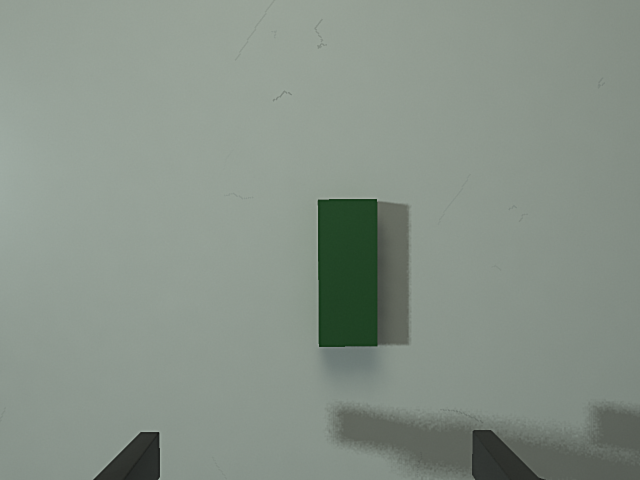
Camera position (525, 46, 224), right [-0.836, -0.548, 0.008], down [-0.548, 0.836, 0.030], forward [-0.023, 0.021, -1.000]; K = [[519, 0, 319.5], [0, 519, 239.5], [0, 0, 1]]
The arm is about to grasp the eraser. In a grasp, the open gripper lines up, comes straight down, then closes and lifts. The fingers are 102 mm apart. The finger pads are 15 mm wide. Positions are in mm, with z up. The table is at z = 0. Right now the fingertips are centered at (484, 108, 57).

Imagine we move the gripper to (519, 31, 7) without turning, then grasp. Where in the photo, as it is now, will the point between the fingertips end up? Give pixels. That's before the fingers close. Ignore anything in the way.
(347, 203)

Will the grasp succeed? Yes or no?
Yes

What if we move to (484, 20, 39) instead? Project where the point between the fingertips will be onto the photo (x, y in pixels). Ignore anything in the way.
(451, 227)

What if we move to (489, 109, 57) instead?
(302, 448)
